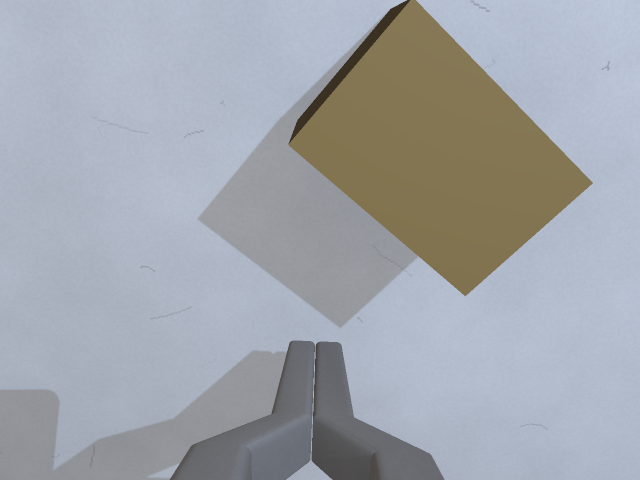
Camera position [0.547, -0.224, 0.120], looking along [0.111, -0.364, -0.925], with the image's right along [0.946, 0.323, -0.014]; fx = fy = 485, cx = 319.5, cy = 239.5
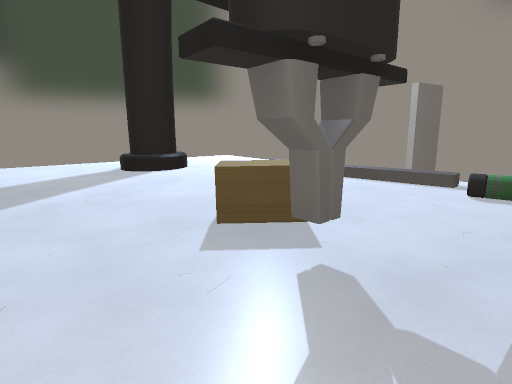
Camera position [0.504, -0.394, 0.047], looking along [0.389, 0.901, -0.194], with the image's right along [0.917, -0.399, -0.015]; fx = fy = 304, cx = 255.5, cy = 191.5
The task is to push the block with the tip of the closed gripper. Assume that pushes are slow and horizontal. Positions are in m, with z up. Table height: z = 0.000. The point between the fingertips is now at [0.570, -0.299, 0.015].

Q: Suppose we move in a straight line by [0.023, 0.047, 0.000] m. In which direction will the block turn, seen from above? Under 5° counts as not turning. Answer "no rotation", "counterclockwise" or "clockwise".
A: counterclockwise

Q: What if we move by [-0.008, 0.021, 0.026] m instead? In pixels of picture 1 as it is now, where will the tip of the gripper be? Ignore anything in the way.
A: [308, 350]

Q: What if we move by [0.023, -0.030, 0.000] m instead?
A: [355, 466]

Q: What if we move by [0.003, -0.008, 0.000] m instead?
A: [315, 390]
